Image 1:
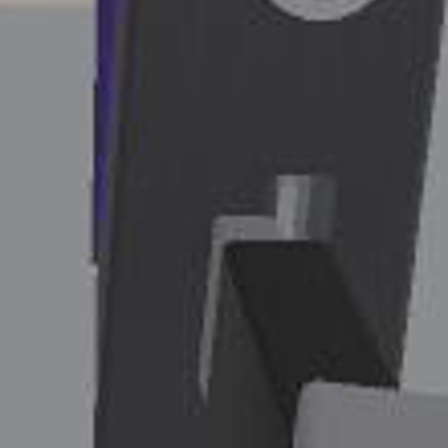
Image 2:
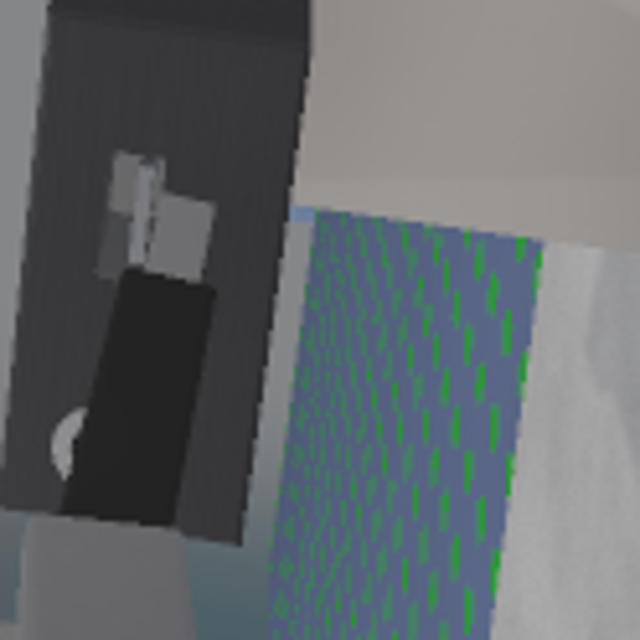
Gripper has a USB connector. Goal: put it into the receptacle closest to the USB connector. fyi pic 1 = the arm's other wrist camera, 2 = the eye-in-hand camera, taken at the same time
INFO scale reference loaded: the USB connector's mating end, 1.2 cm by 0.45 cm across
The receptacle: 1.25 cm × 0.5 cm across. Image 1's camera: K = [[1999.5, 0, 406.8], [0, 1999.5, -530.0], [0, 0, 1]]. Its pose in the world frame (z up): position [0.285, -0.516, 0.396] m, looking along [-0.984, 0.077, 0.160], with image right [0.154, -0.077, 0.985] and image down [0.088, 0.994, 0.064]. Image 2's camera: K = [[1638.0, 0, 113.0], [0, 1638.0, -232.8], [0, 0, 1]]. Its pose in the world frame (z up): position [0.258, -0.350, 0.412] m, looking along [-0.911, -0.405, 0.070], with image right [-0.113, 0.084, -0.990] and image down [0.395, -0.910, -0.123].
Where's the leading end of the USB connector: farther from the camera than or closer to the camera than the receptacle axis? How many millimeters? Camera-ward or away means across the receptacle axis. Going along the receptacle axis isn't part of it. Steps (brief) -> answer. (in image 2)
Image 2: leading end at [180, 249], receptacle at [130, 218]
Image 1: leading end at [236, 297], receptacle at [295, 249]
Let g be the gap along the axis, d the offset away from image 2's camera, and s the offset to the right in image 2
s ≈ 4.7 mm
In image 2 it looks 1.7 mm out along the axis: 0.49 g + 0.87 d - 0.03 s = 1.7
In image 1 it looks 2.5 mm out along the axis: 0.59 g - 0.78 d - 0.18 s = 2.5
Solving: g = 4.9 mm, d = -0.6 mm
Answer: 0.6 mm closer
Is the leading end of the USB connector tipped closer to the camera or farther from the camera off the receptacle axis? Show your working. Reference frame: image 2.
If it were straight, the USB connector would be seen about 30° from end-on
It's seen about 44° from end-on
Its back end leans 44 - 30 = 14° farther from the camera, so its leading end points closer to the camera
Answer: closer
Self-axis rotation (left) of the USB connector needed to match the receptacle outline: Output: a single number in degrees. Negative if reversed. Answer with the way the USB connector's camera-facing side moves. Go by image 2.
3
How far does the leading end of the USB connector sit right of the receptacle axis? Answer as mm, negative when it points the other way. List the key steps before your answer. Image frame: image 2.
Leading end at [180, 249], receptacle at [130, 218]
Gap along the axis ≈ 4.9 mm
Pushed straight in, it lands at [183, 220]
Its miss has a component of 52.5 px right
Scale that way ≈ 11.27 px/mm
Offset = 52.5 / 11.27 = 4.7 mm
Answer: 4.7
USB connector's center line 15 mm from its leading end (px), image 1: [270, 395]
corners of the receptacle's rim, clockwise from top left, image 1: [269, 175], [336, 176], [321, 320], [255, 320]
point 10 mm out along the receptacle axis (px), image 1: [307, 338]
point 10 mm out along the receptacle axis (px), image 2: [120, 279]
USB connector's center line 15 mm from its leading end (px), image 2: [150, 384]
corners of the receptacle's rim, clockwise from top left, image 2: [109, 151], [166, 159], [151, 285], [95, 277]
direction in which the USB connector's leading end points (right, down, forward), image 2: [0.19, -0.45, 0.87]
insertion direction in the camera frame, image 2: [0.10, -0.23, 0.97]
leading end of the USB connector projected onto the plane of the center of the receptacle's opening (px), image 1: [233, 255]
